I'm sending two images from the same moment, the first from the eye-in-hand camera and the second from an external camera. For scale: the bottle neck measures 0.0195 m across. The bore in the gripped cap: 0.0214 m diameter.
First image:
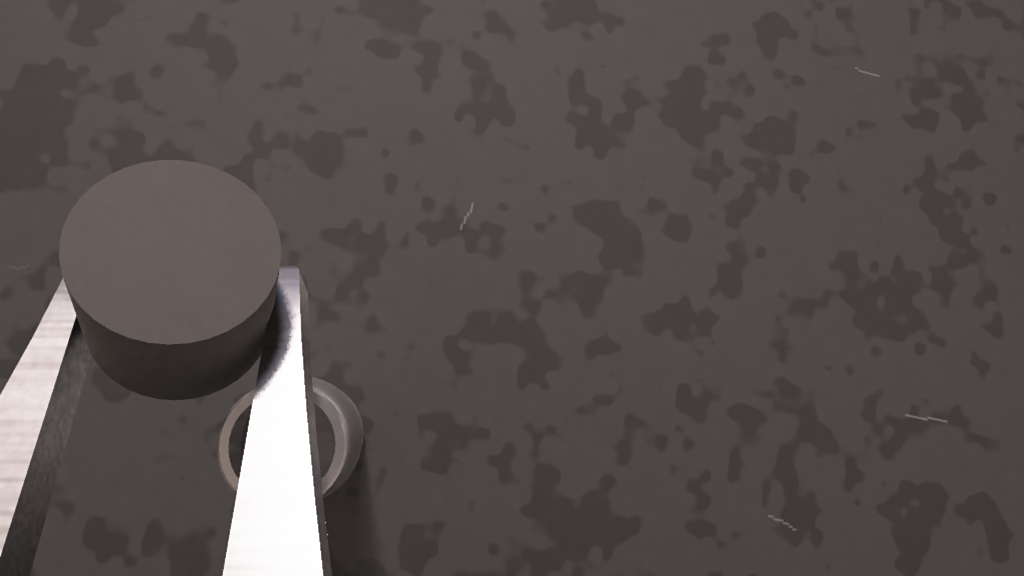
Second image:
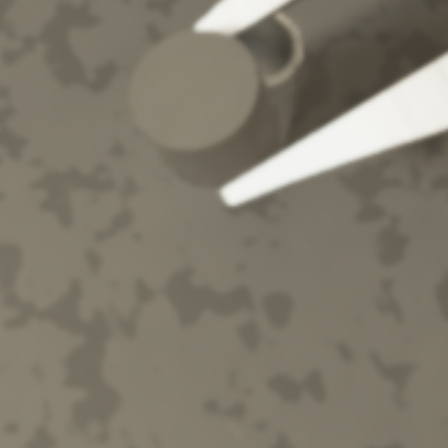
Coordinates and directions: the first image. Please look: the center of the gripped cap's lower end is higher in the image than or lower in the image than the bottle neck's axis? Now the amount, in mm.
19.2 mm higher
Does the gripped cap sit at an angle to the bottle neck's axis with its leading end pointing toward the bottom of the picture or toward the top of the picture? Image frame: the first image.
down
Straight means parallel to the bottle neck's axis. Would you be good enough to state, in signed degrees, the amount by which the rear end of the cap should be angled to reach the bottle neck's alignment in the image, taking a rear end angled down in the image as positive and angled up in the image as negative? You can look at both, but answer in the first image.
+17°
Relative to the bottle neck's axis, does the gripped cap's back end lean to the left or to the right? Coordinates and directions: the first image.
right
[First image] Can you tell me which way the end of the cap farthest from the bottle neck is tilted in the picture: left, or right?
Right
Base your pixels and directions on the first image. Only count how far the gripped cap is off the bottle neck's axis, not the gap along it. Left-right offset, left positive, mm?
15.0 mm
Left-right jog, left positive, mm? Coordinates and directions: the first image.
-15.0 mm
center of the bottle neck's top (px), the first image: [282, 445]
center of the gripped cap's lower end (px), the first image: [180, 316]
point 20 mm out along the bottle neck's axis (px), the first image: [267, 451]
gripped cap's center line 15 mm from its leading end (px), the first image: [176, 272]
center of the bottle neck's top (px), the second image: [257, 44]
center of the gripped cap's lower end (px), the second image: [219, 131]
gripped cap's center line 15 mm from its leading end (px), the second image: [202, 103]
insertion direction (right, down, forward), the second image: [0.00, 0.38, 0.93]
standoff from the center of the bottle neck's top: 4.3 mm
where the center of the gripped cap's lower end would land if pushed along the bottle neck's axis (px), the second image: [217, 139]
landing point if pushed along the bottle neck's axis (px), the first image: [186, 319]
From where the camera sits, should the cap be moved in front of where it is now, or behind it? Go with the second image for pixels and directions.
behind
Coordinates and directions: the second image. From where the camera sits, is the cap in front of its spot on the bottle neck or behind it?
in front
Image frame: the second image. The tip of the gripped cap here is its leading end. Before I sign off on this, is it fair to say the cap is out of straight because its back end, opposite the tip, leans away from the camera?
No
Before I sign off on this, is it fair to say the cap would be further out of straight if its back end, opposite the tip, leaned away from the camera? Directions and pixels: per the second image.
No
